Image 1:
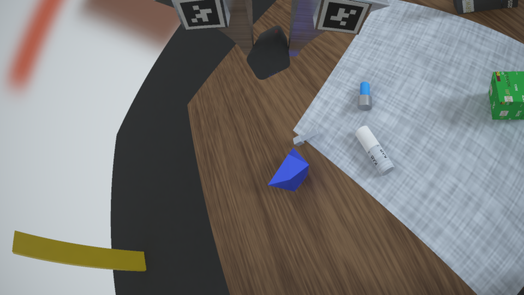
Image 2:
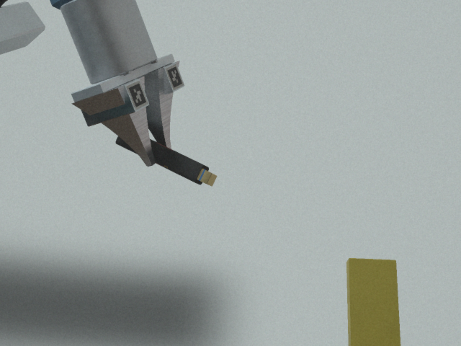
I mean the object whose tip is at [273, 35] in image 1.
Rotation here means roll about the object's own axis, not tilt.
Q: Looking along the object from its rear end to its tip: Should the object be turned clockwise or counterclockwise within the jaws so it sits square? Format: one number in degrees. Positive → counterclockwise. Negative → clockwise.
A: -30.3

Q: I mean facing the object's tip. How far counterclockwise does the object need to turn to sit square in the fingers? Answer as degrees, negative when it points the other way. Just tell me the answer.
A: 30.3

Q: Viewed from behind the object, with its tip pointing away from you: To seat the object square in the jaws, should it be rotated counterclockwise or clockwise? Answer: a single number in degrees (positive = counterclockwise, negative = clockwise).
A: -30.3

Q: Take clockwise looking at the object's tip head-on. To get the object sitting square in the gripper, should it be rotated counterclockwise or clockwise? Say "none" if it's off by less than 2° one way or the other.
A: counterclockwise
